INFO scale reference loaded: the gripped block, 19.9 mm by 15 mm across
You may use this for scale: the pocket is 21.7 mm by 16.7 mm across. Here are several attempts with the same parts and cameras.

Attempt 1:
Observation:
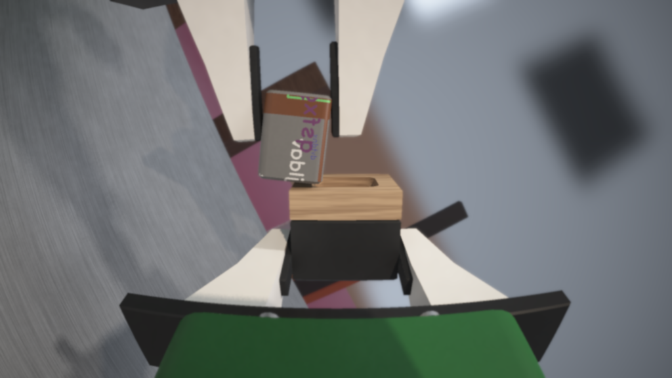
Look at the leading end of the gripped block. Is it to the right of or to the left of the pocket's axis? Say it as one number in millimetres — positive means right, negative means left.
-18
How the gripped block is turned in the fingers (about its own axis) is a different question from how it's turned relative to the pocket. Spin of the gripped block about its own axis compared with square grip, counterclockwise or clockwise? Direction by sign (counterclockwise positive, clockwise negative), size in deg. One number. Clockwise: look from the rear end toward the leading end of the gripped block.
0
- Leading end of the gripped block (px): (290,177)
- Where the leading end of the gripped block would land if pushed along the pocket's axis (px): (290,185)
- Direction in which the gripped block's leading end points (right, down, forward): [-0.12, 0.97, 0.19]

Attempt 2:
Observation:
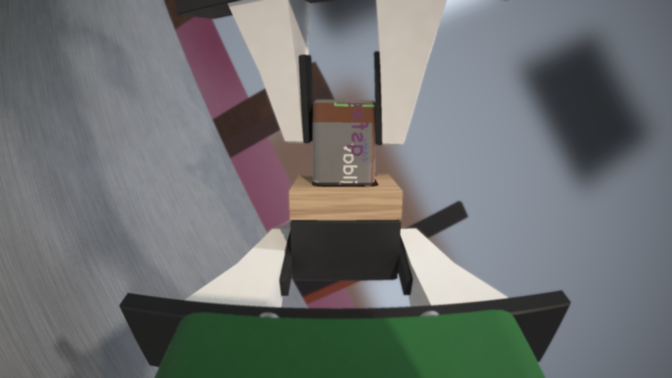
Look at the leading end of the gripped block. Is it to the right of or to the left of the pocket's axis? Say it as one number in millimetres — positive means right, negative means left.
-1
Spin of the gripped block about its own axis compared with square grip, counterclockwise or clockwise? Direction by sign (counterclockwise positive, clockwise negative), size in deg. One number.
+16
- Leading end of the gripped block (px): (343,180)
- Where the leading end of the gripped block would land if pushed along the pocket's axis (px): (343,181)
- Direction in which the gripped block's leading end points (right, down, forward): [-0.01, 0.98, 0.21]
